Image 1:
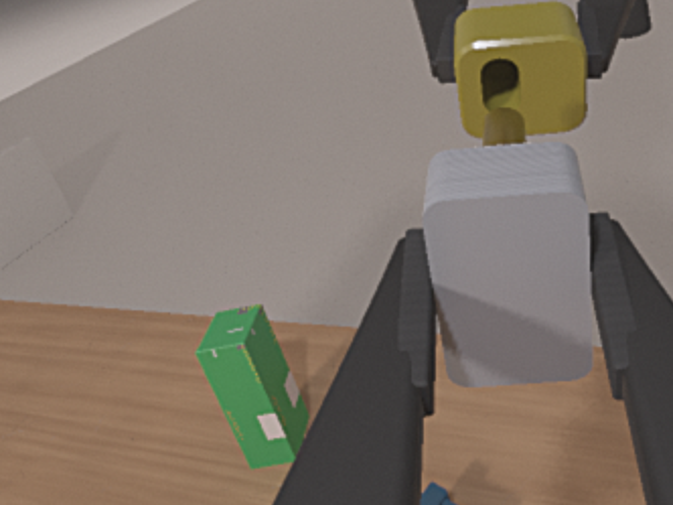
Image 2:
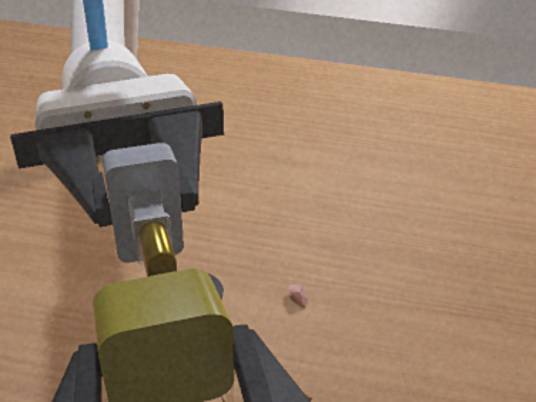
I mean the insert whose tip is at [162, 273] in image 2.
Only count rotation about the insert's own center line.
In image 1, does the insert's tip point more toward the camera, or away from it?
Away
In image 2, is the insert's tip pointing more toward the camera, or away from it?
Toward
